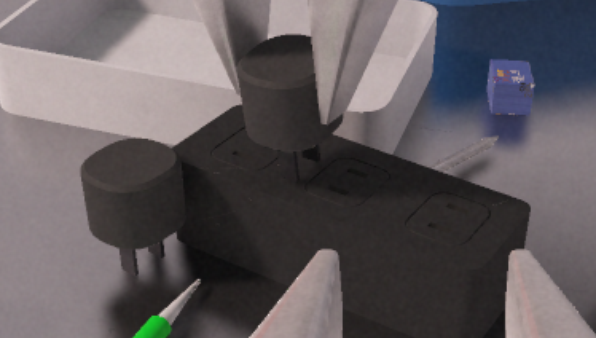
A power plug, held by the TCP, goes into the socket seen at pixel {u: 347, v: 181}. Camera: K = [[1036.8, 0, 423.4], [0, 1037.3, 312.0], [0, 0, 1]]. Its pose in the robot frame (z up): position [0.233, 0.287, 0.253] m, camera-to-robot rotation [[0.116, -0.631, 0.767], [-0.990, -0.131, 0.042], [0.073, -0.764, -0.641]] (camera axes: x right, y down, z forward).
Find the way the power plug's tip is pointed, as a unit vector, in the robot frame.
[0.07, -0.09, -0.99]

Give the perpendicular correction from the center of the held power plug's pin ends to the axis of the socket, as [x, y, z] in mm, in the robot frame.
[-0.1, -15.7, 0.0]

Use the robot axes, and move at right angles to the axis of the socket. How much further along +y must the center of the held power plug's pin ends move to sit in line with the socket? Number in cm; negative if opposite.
-1.57

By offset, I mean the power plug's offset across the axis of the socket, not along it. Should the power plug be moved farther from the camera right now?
No

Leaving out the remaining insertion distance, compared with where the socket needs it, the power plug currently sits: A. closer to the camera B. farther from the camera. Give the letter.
B

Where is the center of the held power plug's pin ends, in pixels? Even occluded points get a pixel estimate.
(301, 169)

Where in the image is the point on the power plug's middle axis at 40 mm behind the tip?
(287, 60)

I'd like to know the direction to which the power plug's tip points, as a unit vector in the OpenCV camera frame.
[0.02, 0.73, 0.68]

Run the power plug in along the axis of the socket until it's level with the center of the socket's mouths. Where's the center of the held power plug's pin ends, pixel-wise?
(301, 175)
